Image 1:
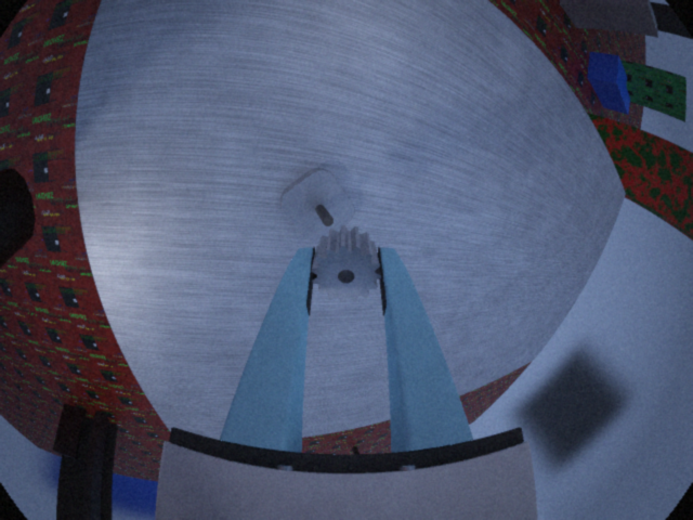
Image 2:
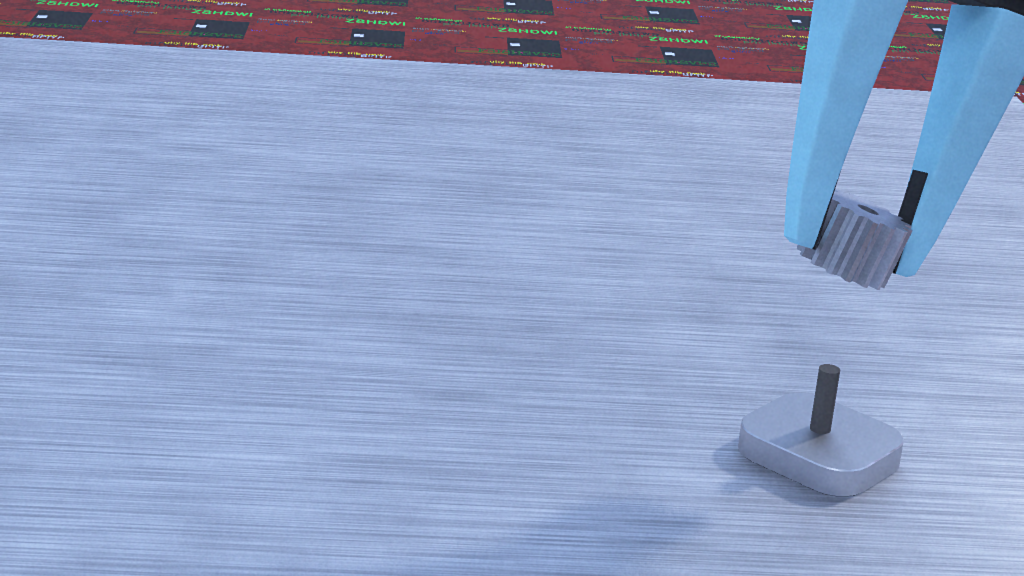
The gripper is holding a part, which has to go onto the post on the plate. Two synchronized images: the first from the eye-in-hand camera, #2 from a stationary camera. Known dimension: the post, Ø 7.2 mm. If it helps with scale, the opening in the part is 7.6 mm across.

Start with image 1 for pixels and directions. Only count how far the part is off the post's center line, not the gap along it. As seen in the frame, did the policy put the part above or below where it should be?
Below
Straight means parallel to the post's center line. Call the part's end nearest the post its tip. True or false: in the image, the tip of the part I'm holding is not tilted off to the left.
True
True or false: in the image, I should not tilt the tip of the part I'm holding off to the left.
False
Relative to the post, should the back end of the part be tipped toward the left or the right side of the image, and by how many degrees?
Toward the right side, 18 degrees
